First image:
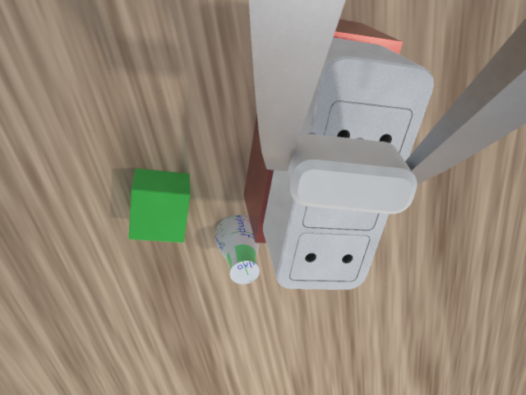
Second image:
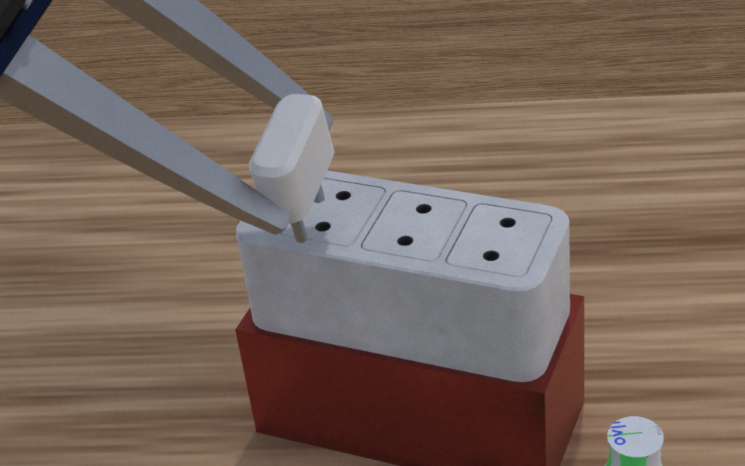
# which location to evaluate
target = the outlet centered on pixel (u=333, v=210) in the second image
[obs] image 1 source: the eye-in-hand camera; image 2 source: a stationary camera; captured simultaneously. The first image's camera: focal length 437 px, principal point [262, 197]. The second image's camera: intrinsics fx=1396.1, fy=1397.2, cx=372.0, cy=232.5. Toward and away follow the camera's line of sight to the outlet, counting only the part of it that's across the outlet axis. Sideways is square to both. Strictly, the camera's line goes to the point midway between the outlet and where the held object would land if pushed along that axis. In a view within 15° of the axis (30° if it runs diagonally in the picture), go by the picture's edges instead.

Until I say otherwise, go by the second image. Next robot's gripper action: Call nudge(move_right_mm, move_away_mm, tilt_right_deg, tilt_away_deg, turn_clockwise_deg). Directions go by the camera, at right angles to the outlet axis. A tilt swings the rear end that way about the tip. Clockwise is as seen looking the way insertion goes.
nudge(8.4, 13.4, 5, 9, 3)

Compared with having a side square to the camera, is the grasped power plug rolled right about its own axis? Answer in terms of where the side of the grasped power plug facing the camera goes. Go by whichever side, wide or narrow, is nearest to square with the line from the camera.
No
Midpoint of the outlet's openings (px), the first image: [364, 138]
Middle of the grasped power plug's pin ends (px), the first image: [335, 139]
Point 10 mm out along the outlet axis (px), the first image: [373, 147]
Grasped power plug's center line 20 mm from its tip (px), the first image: [343, 160]
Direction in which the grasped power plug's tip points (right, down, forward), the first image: [0.01, -0.47, 0.88]
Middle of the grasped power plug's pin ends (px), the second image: [310, 219]
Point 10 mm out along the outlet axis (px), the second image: [330, 188]
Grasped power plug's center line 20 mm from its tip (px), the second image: [299, 179]
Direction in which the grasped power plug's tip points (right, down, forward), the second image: [0.17, 0.66, 0.73]
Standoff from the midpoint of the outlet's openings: 8 mm
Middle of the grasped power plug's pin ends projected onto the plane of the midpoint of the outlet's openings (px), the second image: [313, 236]
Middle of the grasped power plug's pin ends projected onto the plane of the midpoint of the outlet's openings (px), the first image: [329, 132]

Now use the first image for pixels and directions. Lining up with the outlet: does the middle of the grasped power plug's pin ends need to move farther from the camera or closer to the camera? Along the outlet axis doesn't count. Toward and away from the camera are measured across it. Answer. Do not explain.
Farther

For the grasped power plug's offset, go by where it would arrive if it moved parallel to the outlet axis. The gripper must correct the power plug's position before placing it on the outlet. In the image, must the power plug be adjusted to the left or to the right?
To the right

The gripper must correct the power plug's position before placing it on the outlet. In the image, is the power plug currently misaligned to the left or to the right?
To the left
